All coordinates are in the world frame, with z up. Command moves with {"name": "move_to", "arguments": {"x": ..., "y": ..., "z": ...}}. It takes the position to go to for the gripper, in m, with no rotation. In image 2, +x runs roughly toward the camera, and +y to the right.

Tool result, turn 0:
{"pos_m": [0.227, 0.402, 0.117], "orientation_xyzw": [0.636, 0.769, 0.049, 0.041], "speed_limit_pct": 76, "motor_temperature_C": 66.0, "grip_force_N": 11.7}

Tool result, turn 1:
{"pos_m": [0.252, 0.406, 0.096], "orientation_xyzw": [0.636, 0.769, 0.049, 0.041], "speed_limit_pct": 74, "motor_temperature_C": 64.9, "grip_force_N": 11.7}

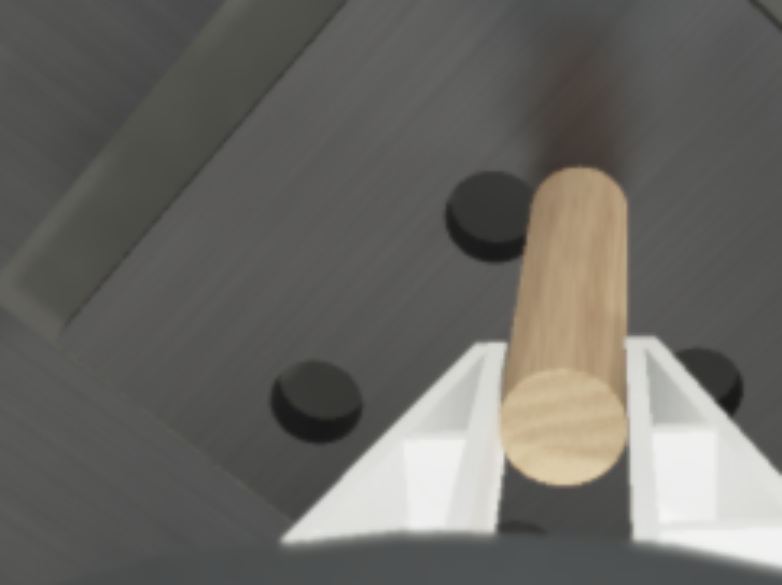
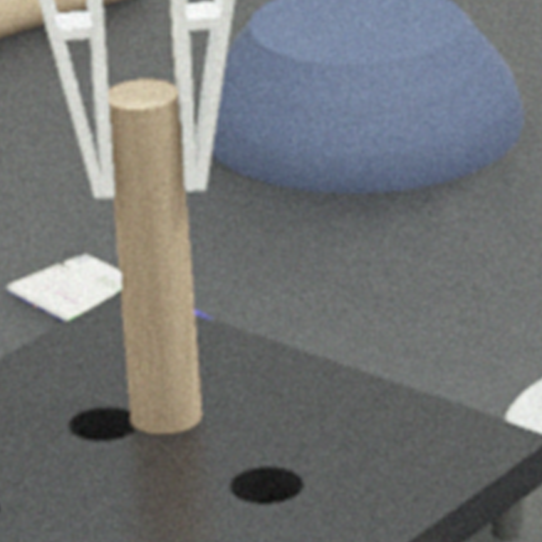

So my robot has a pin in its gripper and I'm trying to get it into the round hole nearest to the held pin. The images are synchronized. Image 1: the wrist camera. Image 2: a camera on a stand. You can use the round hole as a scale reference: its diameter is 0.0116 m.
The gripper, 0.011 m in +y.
{"name": "move_to", "arguments": {"x": 0.252, "y": 0.417, "z": 0.096}}

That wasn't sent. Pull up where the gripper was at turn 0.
[0.227, 0.402, 0.117]

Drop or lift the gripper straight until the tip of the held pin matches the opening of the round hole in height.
{"name": "move_to", "arguments": {"x": 0.252, "y": 0.406, "z": 0.096}}
